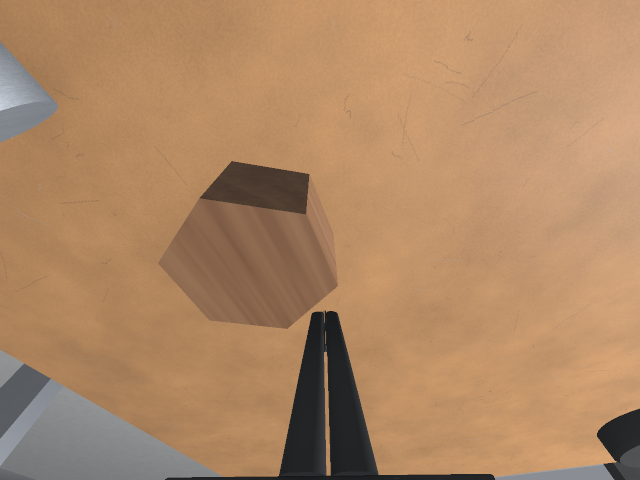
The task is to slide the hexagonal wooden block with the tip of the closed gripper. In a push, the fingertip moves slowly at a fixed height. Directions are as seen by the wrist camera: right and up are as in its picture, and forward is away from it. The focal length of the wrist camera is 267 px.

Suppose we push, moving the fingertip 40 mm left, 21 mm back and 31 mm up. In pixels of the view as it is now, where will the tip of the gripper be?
(241, 260)

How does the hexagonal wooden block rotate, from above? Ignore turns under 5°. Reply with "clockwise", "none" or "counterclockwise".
clockwise

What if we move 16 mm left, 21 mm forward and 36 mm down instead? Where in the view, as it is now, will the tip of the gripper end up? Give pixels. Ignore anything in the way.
(298, 362)
